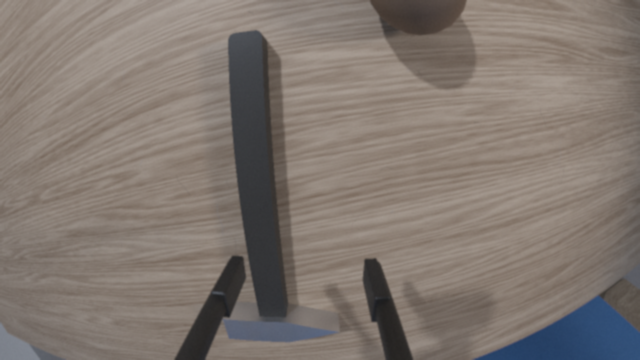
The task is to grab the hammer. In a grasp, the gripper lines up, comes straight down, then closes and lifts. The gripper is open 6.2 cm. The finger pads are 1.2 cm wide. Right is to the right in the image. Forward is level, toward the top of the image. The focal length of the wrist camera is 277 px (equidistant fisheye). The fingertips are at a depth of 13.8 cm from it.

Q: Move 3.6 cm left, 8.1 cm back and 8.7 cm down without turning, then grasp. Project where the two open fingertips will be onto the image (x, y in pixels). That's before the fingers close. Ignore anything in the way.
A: (241, 287) and (306, 290)

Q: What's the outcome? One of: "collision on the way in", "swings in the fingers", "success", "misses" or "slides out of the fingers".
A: success
